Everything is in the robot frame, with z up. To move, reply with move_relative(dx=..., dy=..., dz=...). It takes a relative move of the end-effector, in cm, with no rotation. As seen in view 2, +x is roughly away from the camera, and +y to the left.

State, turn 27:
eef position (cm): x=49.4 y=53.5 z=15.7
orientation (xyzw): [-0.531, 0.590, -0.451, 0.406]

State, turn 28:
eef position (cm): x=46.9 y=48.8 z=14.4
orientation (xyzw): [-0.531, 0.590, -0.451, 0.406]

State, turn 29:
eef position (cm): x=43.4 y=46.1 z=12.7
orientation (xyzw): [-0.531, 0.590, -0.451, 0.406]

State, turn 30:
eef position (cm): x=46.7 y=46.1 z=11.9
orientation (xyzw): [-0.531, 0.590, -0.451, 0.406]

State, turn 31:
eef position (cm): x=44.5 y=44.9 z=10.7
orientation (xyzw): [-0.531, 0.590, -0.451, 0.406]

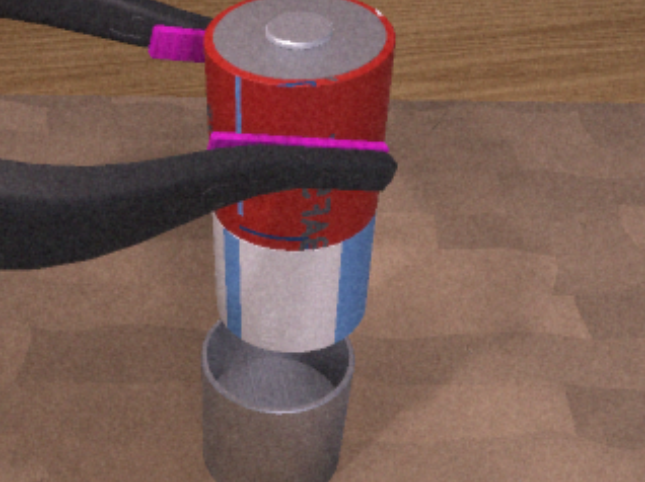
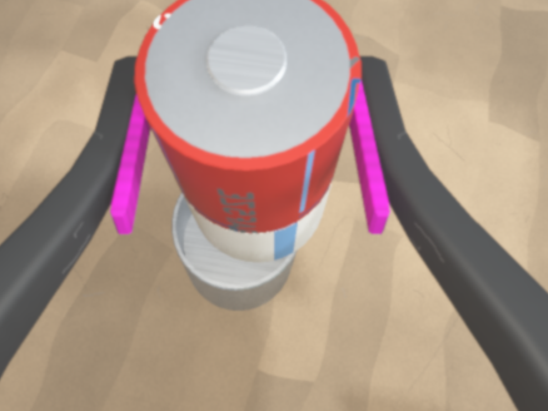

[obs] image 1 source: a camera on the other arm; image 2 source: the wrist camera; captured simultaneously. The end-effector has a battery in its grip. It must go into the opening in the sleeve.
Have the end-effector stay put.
move_relative(dx=0.0, dy=0.0, dz=0.0)
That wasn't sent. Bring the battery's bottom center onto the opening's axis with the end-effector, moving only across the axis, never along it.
move_relative(dx=0.1, dy=0.6, dz=0.0)
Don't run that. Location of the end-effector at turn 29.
x=43.4 y=46.1 z=12.7
